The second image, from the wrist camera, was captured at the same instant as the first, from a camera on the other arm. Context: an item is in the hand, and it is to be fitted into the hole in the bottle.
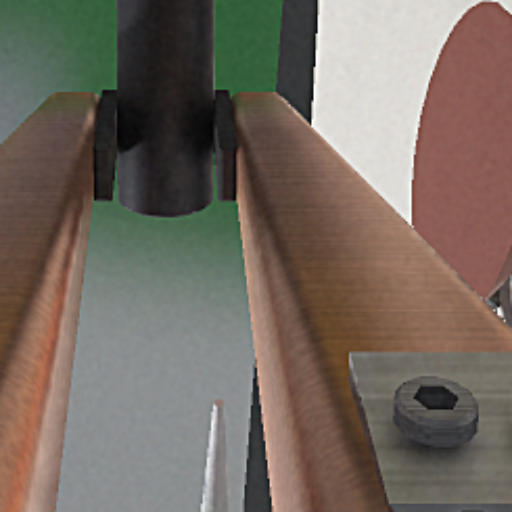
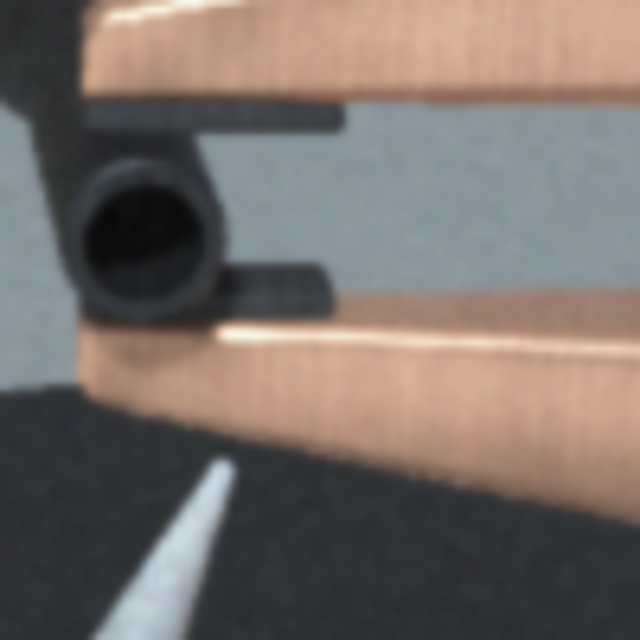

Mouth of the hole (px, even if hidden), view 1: (165, 199)
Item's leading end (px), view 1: (219, 402)
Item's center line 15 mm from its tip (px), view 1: (216, 479)
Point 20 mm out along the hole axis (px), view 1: (165, 336)
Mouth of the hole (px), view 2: (144, 243)
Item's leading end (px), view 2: (223, 472)
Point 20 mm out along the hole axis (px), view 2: (172, 333)
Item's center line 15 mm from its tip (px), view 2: (183, 552)
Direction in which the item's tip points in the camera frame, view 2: [0.28, -0.40, 0.87]
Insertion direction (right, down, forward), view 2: [-0.01, -0.42, 0.91]
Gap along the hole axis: 28.2 mm
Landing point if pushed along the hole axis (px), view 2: (179, 333)
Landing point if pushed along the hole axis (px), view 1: (220, 207)

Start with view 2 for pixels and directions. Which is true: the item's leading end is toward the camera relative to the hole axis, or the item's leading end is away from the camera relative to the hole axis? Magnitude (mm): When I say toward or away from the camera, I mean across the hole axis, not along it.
Away, 8.0 mm

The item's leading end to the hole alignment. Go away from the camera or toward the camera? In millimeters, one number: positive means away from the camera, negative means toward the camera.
-8.0

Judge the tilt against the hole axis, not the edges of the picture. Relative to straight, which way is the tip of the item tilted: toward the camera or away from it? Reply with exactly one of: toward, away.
away

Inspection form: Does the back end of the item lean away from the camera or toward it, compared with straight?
The back end leans 6° toward the camera.

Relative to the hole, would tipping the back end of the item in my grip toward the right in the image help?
Yes

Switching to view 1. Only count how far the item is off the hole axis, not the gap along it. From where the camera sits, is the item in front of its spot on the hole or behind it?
in front

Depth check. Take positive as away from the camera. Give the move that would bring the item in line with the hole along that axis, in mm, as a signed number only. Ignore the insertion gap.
+2.8

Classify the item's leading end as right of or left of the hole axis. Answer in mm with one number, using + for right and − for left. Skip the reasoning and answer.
7.5

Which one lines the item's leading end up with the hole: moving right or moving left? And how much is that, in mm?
Left, 7.5 mm
